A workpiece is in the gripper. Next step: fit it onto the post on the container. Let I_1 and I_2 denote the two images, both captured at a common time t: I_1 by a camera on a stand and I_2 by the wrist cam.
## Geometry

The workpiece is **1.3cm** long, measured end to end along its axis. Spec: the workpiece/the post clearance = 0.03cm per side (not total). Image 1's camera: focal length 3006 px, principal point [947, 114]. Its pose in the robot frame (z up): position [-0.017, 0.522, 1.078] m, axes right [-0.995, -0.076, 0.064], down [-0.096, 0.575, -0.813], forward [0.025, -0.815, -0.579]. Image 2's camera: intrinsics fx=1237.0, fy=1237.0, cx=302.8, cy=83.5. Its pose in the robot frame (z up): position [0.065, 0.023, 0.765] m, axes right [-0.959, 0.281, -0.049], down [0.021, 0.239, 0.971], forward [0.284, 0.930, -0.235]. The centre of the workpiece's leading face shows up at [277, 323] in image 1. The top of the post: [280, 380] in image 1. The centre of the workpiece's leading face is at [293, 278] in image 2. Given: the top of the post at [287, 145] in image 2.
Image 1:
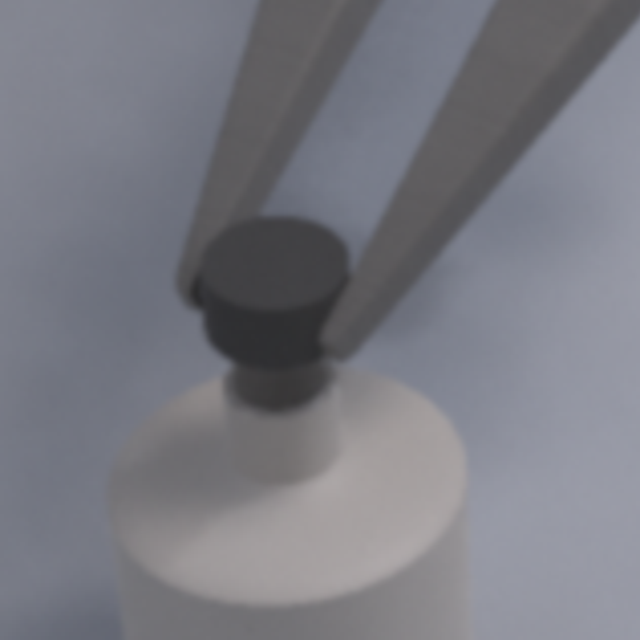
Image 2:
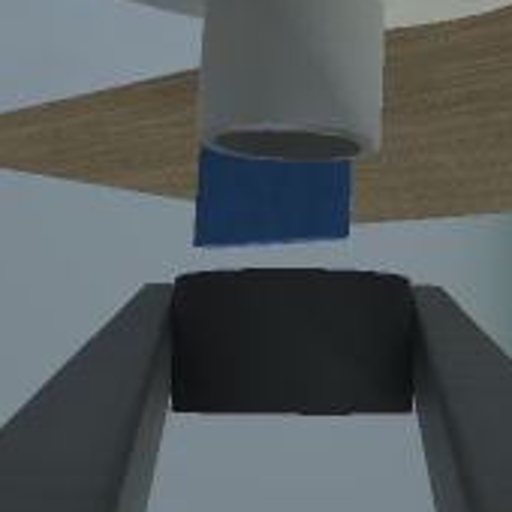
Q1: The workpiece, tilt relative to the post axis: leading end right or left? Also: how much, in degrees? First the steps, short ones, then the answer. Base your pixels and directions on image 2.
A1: Leading end at [293, 278]
10 mm back along its center line: [292, 379]
If it were straight, that would be at [288, 379]
The difference has a component of 4.2 px right
At about 9.98 px/mm, that's 4.2 / 9.98 = 0.4 mm
Its tail end leans asin(0.4 / 10) = 2° that way, so its leading end points left
=> Left, 2 degrees
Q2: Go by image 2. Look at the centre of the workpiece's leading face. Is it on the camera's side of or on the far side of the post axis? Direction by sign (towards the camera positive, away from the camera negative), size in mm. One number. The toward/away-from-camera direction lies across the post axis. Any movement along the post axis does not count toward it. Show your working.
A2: Image 2: leading end at [293, 278], post at [287, 145]
Image 1: leading end at [277, 323], post at [280, 380]
Let g be the gap along the axis, d the offset away from image 2's camera, and s the offset to the right in image 2
s ≈ 1.3 mm
In image 2 it looks 13.5 mm out along the axis: 0.98 g + 0.19 d = 13.5
In image 1 it looks 9.3 mm out along the axis: 0.76 g - 0.53 d - 0.37 s = 9.3
Solving: g = 13.6 mm, d = 1.0 mm
=> -1.0
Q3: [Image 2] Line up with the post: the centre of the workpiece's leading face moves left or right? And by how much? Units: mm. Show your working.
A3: Leading end at [293, 278], post at [287, 145]
Gap along the axis ≈ 13.5 mm
Pushed straight on, it lands at [299, 148]
Its miss has a component of 12.2 px right
Scale that way ≈ 9.59 px/mm
Offset = 12.2 / 9.59 = 1.3 mm
=> Left, 1.3 mm
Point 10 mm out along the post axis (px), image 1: [276, 334]
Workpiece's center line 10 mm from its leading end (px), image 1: [276, 276]
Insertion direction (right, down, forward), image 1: [-0.06, 0.81, 0.58]
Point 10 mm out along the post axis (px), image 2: [282, 242]
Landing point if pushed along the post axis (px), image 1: [283, 386]
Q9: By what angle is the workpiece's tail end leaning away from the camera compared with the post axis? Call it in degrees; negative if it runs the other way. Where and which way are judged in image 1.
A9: -1
